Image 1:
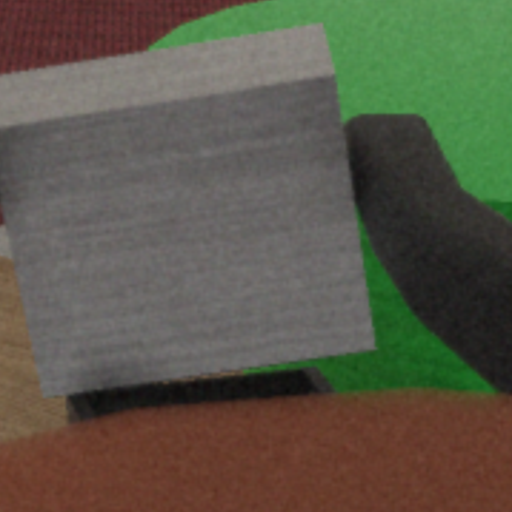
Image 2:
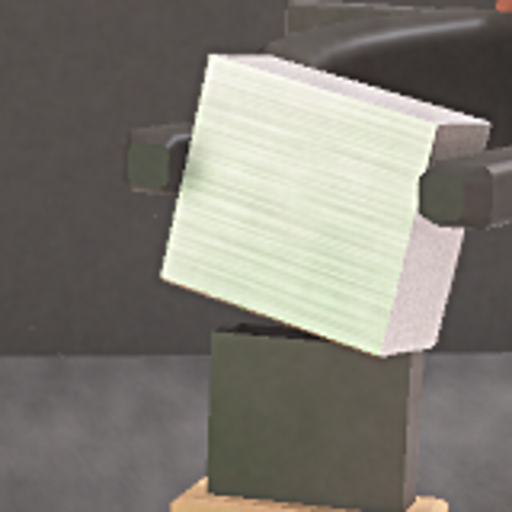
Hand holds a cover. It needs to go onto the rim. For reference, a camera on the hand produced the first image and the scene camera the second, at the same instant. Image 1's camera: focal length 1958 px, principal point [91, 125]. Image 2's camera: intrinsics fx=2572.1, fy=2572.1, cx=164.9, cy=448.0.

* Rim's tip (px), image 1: [204, 396]
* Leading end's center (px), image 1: [206, 341]
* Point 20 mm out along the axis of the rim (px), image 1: [210, 153]
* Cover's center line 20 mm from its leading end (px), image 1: [164, 109]
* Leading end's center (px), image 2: [296, 314]
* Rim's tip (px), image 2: [318, 335]
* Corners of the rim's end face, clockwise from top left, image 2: [211, 331], [229, 321], [424, 339], [411, 349]
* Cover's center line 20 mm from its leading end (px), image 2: [343, 117]
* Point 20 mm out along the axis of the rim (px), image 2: [327, 136]
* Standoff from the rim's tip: 2.7 mm
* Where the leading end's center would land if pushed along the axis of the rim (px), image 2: [295, 340]
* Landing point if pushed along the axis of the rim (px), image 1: [205, 372]
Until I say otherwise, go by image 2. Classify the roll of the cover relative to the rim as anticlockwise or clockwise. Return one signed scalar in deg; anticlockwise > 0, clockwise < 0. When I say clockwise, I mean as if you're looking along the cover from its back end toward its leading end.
-16
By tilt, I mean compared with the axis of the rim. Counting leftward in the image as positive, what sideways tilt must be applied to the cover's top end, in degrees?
11°
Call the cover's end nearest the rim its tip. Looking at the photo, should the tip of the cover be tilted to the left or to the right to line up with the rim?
To the right.
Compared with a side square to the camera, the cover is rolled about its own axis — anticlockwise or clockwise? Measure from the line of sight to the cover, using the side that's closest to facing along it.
Clockwise
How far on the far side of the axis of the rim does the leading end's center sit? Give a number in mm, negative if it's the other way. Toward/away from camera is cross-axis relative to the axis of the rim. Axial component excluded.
-3.6
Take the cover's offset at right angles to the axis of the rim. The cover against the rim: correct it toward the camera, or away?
away
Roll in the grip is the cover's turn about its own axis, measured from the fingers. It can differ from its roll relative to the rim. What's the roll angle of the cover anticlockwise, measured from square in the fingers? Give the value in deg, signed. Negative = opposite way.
-2
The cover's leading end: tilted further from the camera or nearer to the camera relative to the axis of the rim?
Further
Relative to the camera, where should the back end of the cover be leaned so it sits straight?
Away from the camera
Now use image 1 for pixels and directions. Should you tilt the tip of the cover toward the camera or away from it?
toward
